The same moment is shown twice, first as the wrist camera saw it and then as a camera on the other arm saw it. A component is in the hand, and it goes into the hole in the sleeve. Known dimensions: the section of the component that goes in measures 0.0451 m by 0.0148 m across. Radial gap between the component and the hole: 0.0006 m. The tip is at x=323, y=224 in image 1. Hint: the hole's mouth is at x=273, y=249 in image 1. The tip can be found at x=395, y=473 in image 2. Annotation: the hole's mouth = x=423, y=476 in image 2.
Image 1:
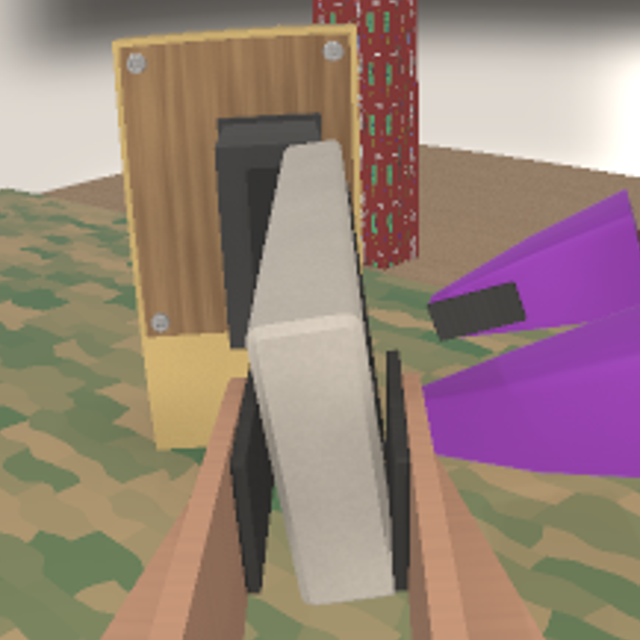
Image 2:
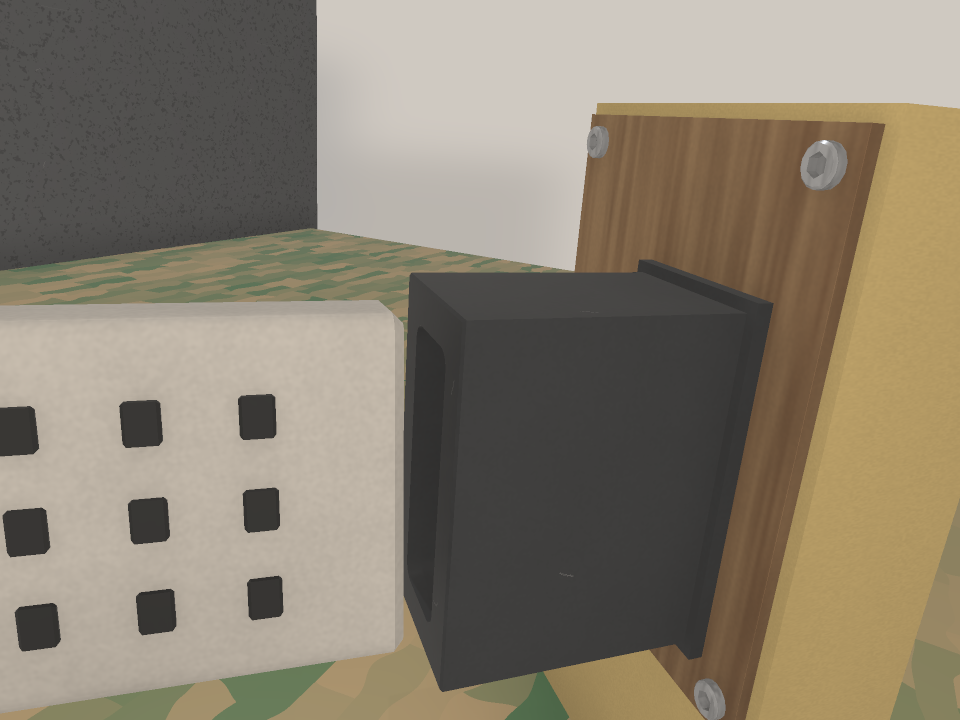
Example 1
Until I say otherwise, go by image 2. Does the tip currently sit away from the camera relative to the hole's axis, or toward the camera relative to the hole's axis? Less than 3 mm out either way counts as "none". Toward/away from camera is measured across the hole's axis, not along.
Toward
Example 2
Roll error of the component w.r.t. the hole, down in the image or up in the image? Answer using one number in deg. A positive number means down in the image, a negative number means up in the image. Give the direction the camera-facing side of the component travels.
-6.4
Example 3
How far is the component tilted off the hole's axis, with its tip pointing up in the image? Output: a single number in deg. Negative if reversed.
-0.7
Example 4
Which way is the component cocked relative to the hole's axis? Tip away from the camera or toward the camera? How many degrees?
Toward, 2.8 degrees
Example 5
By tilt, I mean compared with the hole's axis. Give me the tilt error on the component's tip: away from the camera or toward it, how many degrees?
Toward the camera, 2.8°
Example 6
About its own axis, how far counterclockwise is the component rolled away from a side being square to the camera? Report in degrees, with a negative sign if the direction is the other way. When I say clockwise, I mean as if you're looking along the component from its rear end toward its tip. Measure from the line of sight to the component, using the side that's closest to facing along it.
-21.8
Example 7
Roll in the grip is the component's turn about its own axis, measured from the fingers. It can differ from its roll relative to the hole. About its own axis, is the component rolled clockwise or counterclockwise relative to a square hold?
Counterclockwise
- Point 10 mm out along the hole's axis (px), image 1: x=273, y=259
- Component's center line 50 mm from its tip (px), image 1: x=324, y=285
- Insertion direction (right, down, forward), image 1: [-0.11, -0.42, 0.90]
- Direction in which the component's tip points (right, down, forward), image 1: [-0.06, -0.43, 0.90]
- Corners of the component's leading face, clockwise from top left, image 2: x=386, y=308, x=403, y=323, x=403, y=642, x=387, y=594
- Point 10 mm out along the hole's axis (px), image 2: x=360, y=482
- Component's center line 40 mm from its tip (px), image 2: x=56, y=502
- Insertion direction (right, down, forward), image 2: [0.94, -0.04, 0.33]
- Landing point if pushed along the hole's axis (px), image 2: x=453, y=467
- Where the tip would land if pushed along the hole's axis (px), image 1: x=322, y=217
